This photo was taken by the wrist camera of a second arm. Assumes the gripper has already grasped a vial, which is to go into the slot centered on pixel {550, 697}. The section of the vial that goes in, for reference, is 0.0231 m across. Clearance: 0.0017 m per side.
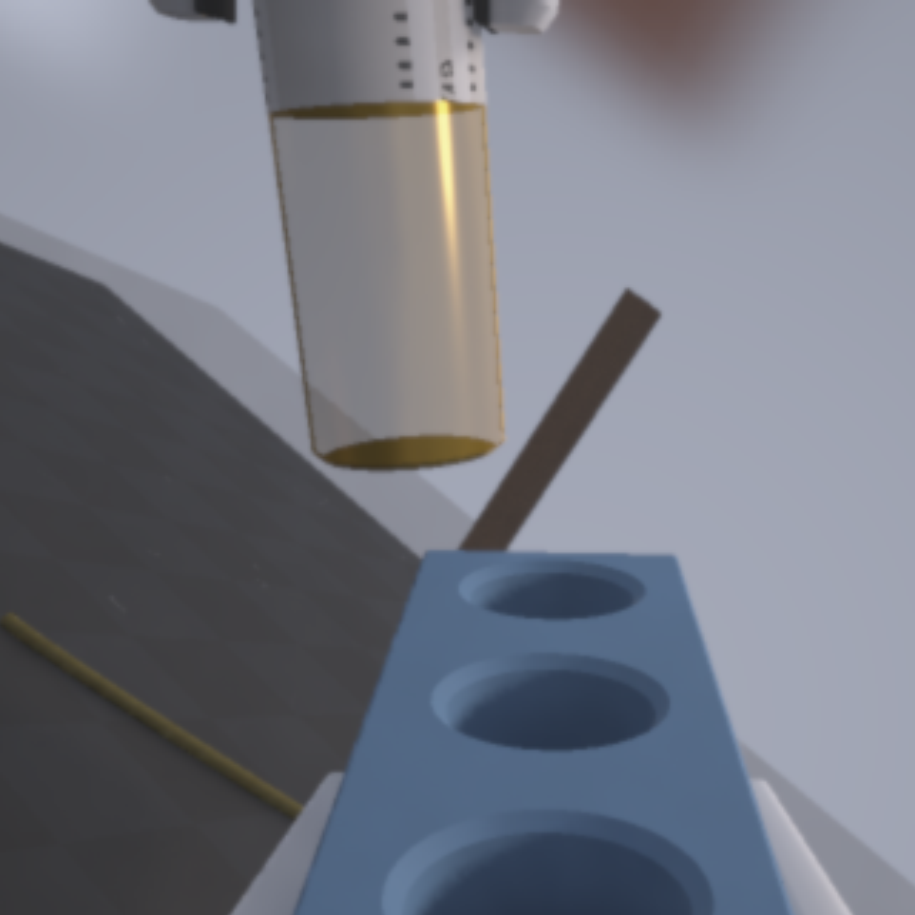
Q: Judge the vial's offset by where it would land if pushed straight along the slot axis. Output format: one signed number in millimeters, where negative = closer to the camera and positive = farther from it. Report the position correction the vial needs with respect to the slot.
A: -7.6

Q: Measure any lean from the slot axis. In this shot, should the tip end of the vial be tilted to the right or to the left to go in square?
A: It should be tilted to the left.

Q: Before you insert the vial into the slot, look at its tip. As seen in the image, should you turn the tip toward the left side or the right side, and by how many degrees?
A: The left side, 3 degrees

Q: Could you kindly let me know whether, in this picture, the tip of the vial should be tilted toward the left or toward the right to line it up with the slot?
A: The tip should be tilted toward the left.

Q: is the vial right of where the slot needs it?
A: no

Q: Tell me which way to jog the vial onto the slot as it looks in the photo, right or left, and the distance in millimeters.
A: Right, 17.0 millimeters
